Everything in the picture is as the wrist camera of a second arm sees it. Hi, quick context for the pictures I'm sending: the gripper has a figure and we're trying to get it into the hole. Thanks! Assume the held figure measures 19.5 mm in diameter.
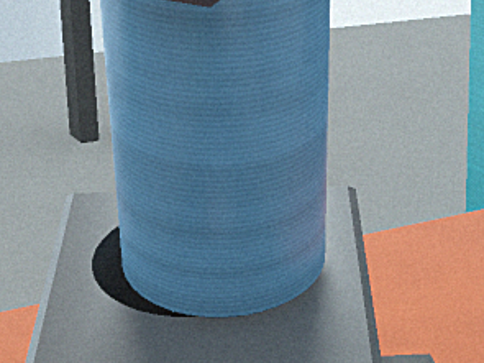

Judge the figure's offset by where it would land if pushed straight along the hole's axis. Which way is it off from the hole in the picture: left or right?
Right
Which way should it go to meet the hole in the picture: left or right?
Left
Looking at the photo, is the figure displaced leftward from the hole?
No
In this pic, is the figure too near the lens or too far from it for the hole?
Too near
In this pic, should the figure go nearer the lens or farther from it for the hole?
Farther
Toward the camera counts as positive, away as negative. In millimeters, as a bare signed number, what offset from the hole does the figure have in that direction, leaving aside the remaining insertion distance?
1
